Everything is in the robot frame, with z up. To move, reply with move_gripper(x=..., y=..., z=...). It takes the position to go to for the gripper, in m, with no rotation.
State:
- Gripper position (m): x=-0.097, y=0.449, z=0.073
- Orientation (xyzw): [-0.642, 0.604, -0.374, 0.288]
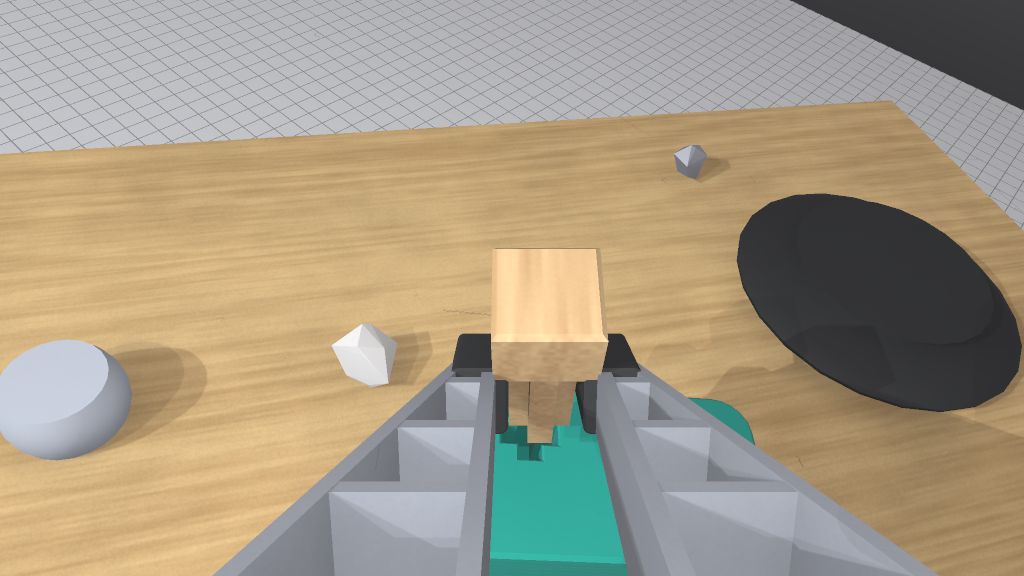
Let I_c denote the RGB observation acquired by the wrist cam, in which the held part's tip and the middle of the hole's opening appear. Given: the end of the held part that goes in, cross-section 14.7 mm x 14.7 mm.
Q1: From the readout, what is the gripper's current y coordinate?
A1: 0.449 m
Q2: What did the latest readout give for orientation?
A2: [-0.642, 0.604, -0.374, 0.288]
